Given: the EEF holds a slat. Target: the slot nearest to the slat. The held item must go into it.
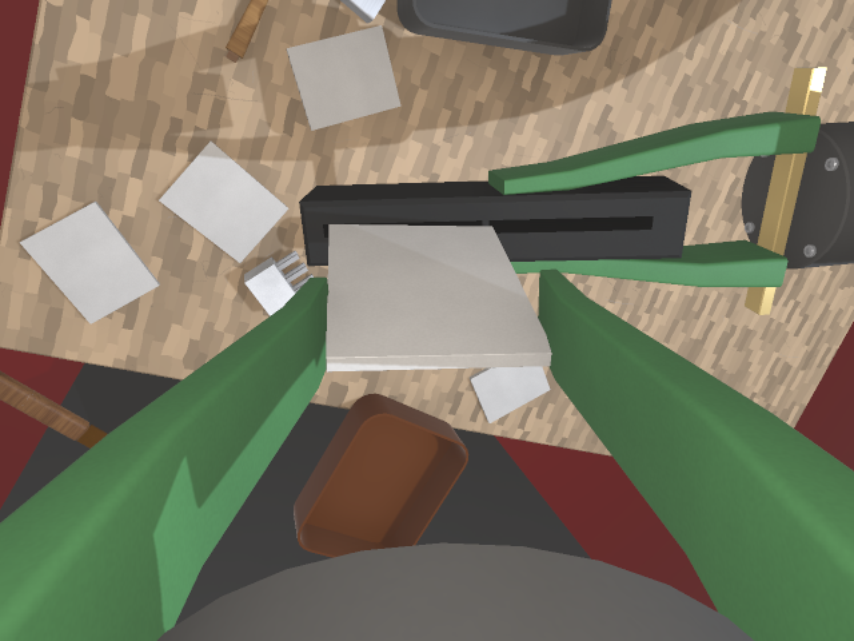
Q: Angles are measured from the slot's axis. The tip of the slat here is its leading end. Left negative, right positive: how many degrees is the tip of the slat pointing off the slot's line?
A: -13°
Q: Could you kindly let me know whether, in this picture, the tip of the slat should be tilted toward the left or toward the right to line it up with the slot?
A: The tip should be tilted toward the right.
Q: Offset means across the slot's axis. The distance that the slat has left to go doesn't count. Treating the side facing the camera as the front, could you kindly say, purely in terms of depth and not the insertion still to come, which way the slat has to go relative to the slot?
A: Toward the back
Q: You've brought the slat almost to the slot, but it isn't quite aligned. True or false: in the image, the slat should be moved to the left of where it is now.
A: True
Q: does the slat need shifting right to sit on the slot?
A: no
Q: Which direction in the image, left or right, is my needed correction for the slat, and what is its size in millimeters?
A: Left, 3.6 mm
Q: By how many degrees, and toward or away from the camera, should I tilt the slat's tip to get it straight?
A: 8 degrees, away from the camera.
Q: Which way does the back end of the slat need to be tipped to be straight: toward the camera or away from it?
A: The back end needs to be tipped toward the camera.
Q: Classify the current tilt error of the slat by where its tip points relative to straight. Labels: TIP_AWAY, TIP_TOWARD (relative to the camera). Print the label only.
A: TIP_TOWARD
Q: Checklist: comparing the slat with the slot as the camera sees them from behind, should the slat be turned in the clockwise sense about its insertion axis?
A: No
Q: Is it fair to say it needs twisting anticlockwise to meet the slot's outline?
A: Yes
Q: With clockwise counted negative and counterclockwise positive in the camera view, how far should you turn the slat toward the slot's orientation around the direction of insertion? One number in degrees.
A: +6°
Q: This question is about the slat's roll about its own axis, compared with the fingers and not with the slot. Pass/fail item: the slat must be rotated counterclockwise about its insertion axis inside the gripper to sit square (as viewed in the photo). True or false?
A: True
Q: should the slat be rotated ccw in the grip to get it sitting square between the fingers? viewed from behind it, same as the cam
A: yes
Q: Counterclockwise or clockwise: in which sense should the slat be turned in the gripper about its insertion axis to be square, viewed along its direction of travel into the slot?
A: Counterclockwise
